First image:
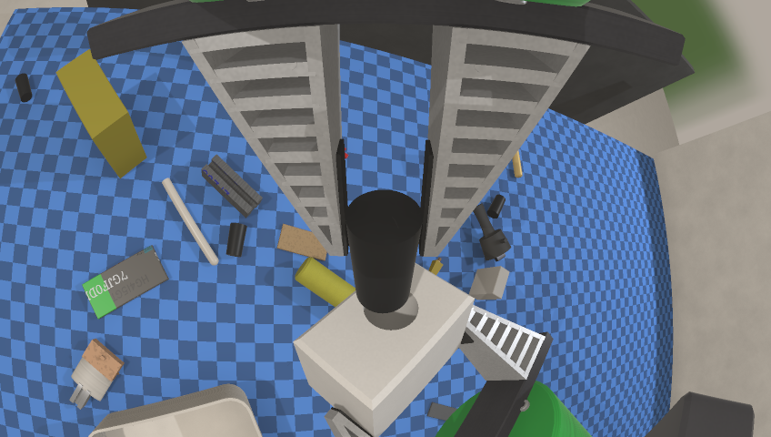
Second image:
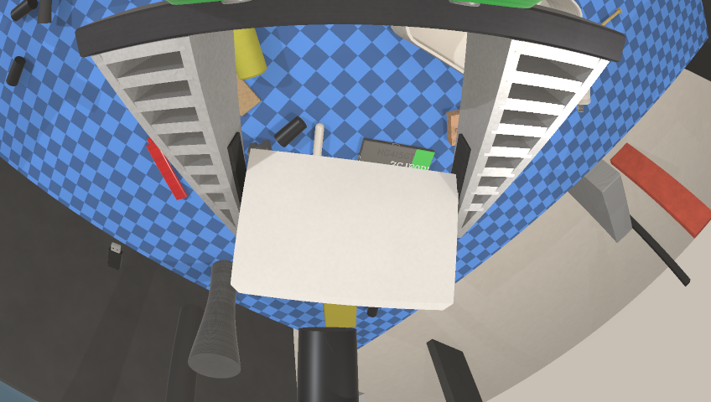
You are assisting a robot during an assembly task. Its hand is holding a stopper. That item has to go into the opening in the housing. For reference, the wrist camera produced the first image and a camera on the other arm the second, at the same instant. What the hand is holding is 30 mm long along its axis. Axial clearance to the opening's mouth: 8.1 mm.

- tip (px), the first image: (382, 289)
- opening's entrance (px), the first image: (390, 307)
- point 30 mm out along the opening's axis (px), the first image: (393, 231)
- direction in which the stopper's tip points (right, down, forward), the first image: [-0.01, 0.69, 0.72]
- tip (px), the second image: (327, 329)
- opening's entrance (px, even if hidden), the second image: (324, 298)
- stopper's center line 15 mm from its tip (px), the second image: (327, 384)
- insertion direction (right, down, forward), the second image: [0.09, -0.97, 0.23]
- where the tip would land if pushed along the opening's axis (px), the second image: (330, 298)
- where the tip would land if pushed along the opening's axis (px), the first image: (382, 307)

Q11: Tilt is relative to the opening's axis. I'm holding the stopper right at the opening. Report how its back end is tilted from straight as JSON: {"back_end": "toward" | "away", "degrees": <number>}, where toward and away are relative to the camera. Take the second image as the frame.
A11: {"back_end": "toward", "degrees": 4.1}

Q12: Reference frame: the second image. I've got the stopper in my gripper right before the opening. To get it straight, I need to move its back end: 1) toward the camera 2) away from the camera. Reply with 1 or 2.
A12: 2

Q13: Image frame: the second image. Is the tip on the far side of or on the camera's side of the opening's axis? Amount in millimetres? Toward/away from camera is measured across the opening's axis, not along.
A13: far side, 1.9 mm

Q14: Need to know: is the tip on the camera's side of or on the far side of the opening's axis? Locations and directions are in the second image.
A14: far side

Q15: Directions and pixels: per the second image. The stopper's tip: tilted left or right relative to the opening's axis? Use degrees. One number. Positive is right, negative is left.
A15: -4.8

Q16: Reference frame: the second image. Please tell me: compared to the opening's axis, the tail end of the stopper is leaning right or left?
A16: right

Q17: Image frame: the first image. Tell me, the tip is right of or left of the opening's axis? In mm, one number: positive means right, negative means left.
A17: -2.4

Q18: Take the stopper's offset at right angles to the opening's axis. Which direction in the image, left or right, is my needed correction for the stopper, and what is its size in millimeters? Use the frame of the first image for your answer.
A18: Right, 2.4 mm
